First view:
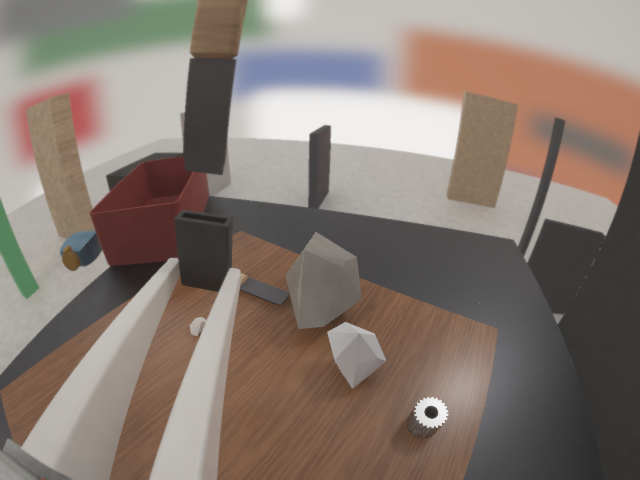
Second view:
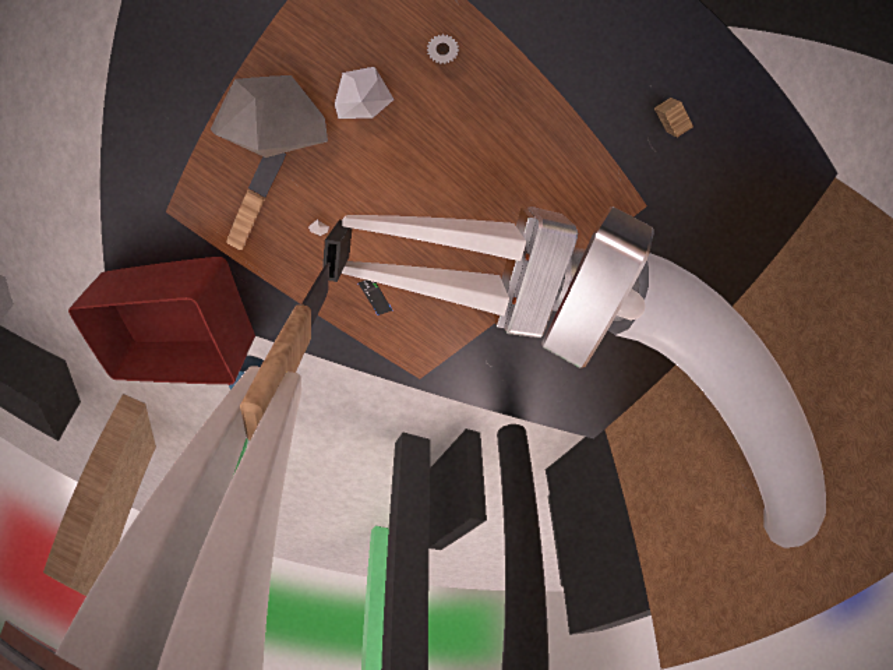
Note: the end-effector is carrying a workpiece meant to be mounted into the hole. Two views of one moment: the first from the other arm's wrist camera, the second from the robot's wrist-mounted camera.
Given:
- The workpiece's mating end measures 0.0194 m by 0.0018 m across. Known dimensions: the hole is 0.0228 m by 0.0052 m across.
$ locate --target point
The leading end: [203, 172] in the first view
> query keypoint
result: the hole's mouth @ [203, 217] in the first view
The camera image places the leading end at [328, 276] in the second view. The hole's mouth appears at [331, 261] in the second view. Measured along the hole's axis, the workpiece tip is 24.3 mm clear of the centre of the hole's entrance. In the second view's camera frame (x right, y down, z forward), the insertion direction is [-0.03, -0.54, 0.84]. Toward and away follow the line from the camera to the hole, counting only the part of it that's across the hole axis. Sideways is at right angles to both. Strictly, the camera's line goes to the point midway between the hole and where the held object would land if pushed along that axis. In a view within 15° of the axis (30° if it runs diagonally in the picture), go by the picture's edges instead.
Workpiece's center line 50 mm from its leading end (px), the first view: [213, 56]
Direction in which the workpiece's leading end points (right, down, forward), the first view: [-0.18, 0.85, 0.49]
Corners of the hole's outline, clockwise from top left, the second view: [328, 243], [336, 244], [333, 278], [326, 277]
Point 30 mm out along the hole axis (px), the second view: [319, 282]
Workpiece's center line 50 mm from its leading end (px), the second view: [303, 322]
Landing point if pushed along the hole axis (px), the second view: [337, 260]
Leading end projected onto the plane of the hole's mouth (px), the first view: [203, 221]
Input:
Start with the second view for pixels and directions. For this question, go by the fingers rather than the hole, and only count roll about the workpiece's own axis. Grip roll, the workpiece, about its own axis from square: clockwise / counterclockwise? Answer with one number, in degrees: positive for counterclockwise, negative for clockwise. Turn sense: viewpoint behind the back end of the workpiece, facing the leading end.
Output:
0
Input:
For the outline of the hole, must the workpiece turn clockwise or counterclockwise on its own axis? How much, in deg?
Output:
Clockwise, 1°
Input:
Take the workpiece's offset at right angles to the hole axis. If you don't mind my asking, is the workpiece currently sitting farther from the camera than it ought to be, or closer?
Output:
closer
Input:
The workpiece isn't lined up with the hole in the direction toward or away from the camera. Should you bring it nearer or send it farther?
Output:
Farther
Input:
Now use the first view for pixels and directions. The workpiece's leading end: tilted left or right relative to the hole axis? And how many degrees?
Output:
0°
